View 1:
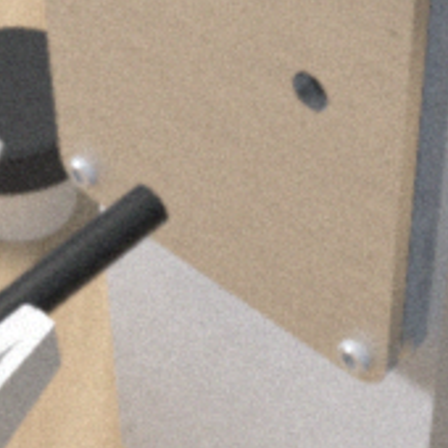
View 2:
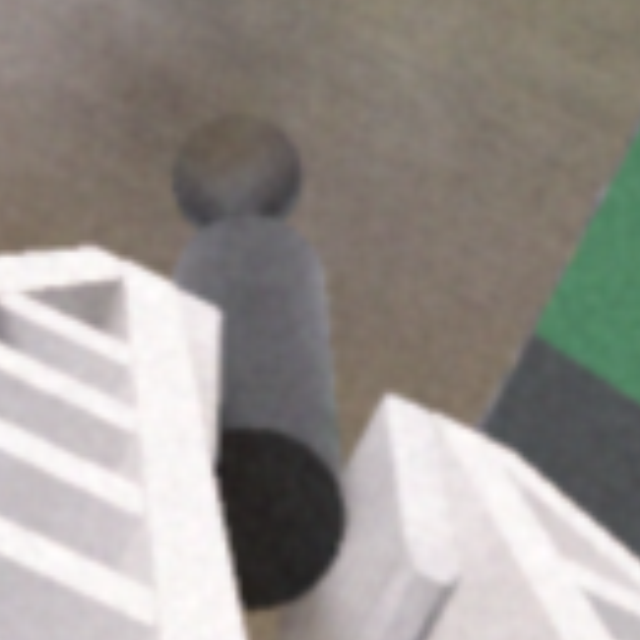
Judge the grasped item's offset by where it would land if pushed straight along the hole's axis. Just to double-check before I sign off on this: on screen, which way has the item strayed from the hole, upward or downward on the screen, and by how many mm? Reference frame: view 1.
Upward, 1.0 mm

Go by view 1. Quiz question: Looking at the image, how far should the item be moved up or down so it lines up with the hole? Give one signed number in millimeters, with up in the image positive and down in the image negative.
-1.0 mm

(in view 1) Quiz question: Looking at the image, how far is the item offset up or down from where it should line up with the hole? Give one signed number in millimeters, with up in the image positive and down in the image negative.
+1.0 mm

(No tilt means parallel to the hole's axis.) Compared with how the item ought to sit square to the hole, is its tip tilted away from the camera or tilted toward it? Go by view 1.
Toward it

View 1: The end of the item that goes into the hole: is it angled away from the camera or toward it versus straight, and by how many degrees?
Toward the camera, 4°

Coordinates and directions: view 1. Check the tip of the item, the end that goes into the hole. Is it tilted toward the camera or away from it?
Toward the camera
